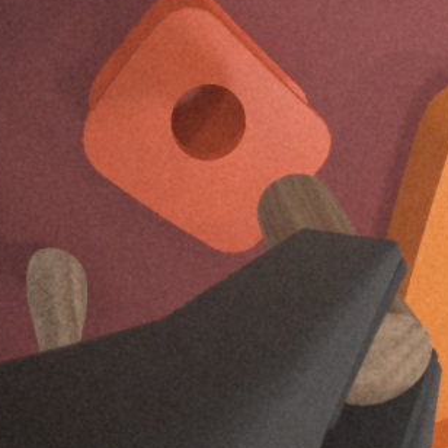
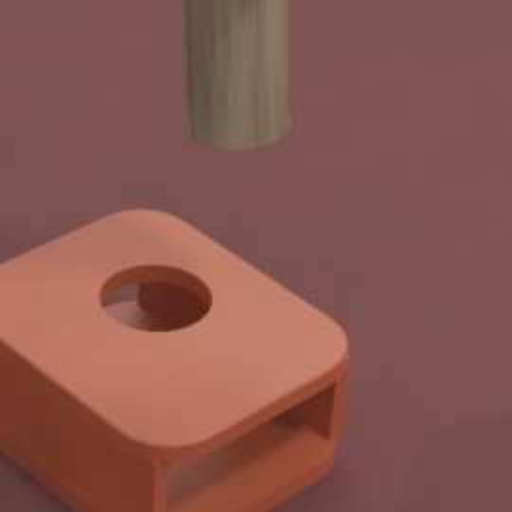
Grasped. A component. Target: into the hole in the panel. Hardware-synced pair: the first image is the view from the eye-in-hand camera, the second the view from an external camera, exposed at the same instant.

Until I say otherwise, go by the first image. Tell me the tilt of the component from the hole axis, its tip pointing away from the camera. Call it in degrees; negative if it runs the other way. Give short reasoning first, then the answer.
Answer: If it were straight, the component would be seen about 38° from end-on
It's seen about 31° from end-on
Its back end leans 38 - 31 = 7° towards the camera, so its tip points away from the camera
Answer: 7
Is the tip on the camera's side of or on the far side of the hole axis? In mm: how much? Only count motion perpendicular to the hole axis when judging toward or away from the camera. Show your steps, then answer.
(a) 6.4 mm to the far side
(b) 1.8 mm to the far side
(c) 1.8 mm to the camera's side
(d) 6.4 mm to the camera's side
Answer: The first image: tip at [296, 212], hole at [208, 123]
The second image: tip at [237, 127], hole at [155, 297]
Let g be the gap along the axis, d the offset away from the first image's camera, and s the offset to the right in the first image
s ≈ 11.4 mm
In the first image it looks 21.7 mm out along the axis: 0.44 g + 0.89 d - 0.08 s = 21.7
In the second image it looks 29.0 mm out along the axis: 0.81 g - 0.57 d + 0.14 s = 29.0
Solving: g = 38.4 mm, d = 6.4 mm
Answer: a
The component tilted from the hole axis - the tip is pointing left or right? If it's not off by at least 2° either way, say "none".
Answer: Right
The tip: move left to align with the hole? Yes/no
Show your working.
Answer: Tip at [296, 212], hole at [208, 123]
Gap along the axis ≈ 38.4 mm
Pushed straight in, it lands at [255, 128]
Its miss has a component of 41.9 px right
Scale that way ≈ 3.68 px/mm
Offset = 41.9 / 3.68 = 11.4 mm
Answer: Yes
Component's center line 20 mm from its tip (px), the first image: [323, 267]
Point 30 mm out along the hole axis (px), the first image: [228, 188]
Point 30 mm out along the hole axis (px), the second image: [161, 155]
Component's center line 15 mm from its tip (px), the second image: [235, 42]
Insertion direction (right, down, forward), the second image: [-0.05, 0.76, 0.65]
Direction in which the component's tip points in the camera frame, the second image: [0.03, 0.82, 0.56]
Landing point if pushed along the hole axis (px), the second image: [224, 311]
